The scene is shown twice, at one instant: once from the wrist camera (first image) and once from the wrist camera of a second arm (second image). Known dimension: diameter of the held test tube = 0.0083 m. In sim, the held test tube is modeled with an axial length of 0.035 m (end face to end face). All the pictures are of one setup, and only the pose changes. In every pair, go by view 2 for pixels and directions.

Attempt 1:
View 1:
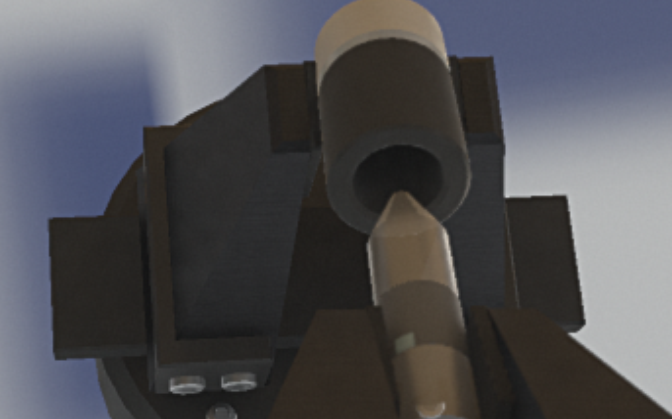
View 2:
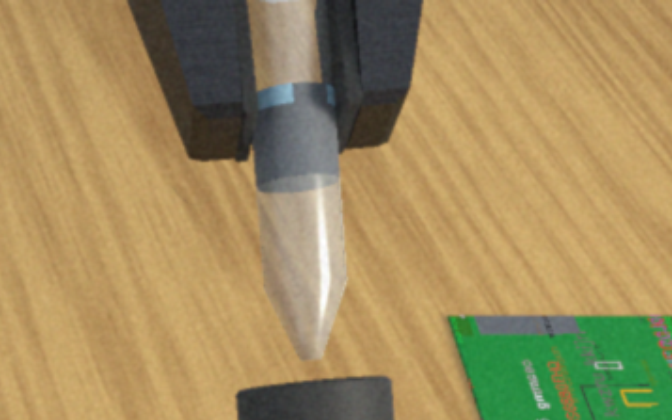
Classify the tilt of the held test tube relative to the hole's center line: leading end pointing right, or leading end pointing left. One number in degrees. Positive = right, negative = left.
0
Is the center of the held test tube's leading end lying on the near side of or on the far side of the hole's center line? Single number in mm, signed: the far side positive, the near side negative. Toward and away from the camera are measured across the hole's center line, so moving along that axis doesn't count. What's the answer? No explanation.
0.0
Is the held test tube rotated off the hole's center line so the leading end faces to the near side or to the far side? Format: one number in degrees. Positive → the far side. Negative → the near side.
0
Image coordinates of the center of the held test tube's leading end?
(310, 360)
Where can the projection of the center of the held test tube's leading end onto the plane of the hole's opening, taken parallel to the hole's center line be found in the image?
(312, 383)

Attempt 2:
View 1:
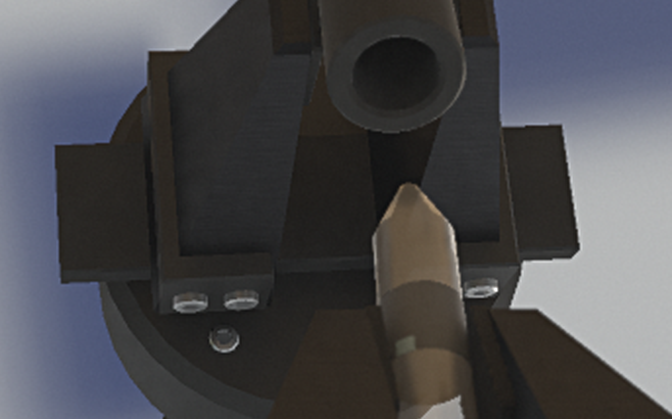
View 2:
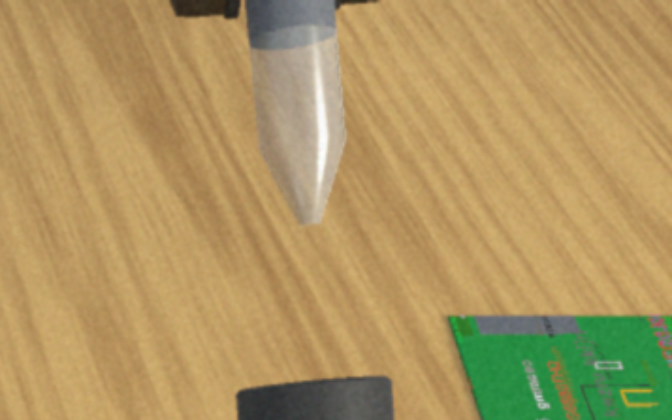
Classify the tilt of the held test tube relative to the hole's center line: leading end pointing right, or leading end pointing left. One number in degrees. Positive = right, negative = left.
1
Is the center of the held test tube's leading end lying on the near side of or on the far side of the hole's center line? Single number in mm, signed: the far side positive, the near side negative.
-4.0
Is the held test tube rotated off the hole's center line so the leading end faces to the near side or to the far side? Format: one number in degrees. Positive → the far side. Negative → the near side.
3
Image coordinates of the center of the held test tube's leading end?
(309, 224)
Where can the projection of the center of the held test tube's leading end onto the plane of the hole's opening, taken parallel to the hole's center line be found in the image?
(321, 381)

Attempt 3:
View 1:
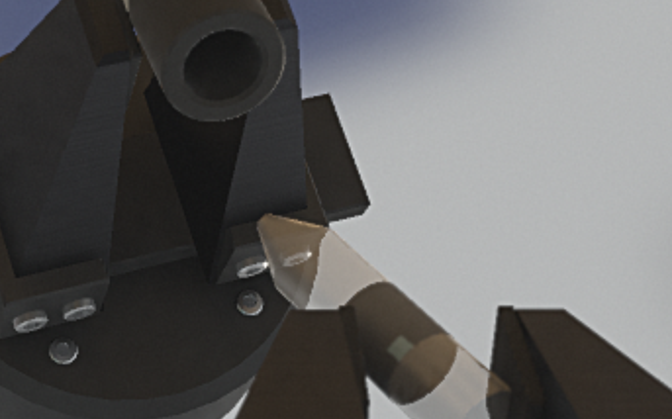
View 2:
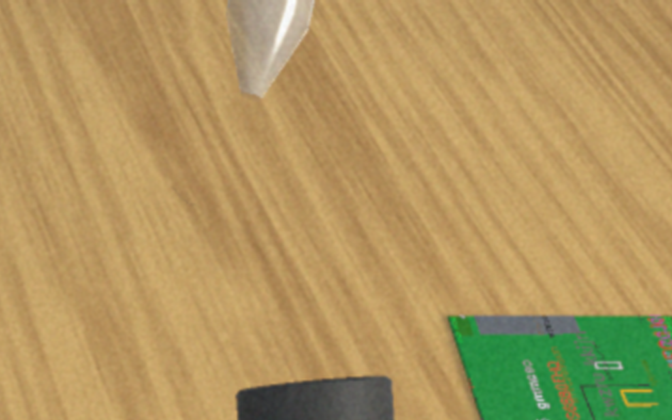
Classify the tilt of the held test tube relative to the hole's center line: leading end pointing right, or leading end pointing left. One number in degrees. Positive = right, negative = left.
-17
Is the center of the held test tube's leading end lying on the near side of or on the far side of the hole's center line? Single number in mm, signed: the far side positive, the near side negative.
-0.8
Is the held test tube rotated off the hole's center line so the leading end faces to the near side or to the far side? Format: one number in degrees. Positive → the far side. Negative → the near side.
-3
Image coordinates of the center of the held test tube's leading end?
(251, 96)
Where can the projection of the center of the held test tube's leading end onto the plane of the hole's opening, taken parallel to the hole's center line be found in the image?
(273, 387)

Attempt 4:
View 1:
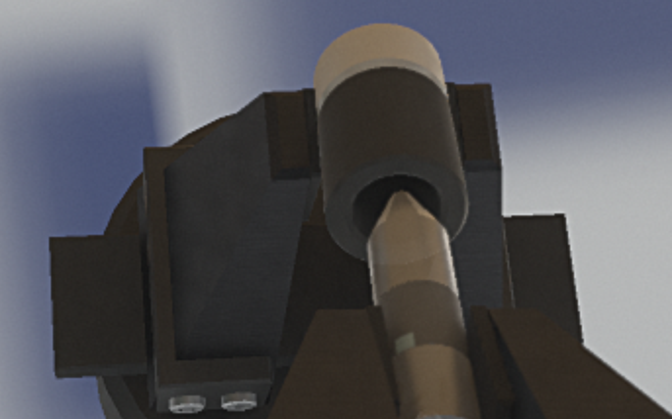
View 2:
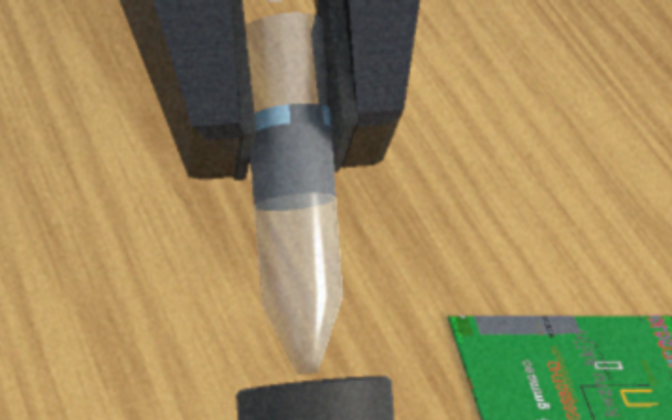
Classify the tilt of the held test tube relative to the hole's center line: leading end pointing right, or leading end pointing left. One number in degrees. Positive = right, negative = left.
0
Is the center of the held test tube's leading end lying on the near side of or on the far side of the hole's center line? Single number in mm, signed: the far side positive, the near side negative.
3.1
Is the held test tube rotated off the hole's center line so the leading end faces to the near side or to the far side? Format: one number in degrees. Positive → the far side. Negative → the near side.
0
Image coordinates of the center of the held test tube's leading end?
(307, 374)
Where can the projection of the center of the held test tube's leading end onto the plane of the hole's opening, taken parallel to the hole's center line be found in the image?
(308, 385)

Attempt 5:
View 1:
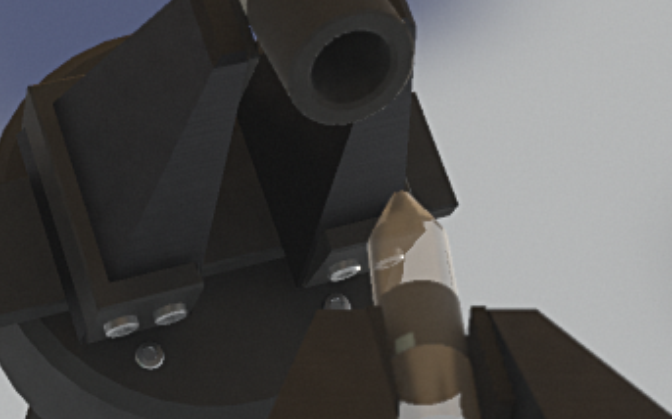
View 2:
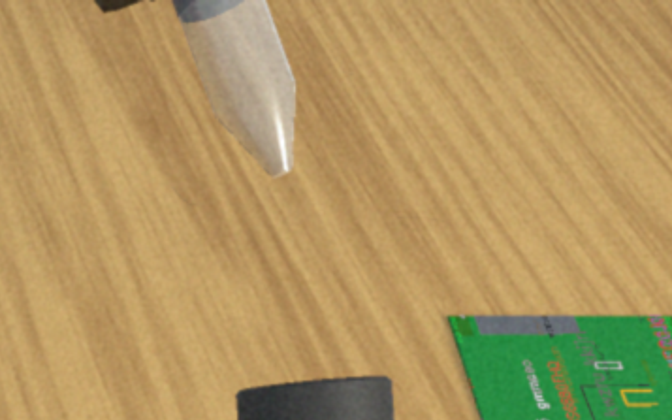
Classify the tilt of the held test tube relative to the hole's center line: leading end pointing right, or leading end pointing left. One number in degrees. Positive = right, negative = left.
16
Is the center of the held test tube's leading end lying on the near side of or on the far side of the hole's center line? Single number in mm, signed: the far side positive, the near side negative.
-2.9
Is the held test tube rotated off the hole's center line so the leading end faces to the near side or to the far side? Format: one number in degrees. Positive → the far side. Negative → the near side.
2
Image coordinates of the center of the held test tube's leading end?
(282, 173)
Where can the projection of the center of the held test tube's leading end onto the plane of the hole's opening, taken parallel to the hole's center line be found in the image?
(298, 383)

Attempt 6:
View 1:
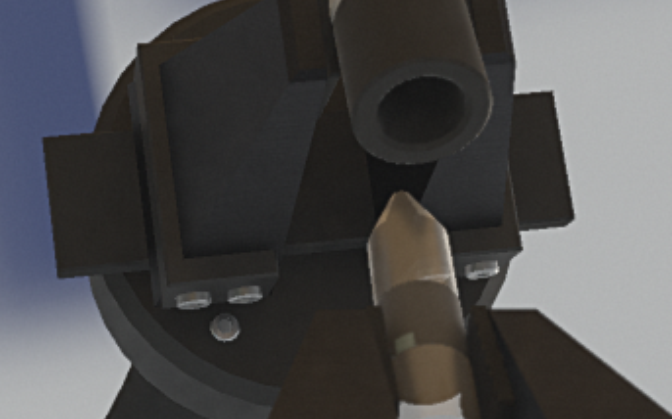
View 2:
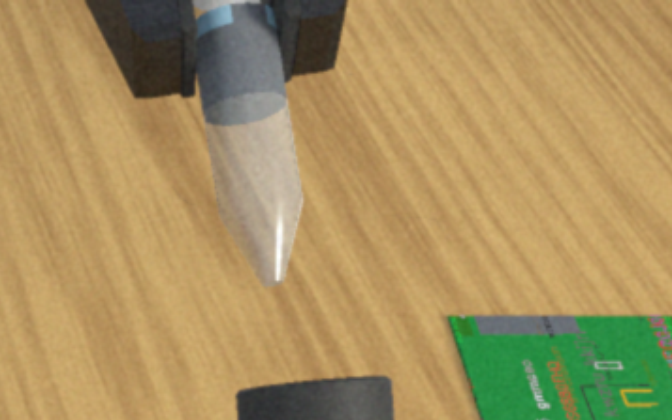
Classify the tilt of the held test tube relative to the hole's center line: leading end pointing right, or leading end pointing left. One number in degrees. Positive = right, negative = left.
5
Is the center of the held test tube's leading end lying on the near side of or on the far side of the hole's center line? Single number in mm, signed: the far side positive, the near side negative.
-3.4
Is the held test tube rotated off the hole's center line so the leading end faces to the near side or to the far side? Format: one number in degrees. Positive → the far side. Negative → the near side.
-5
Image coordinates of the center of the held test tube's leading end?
(272, 283)
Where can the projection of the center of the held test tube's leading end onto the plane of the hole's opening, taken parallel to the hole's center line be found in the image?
(280, 385)
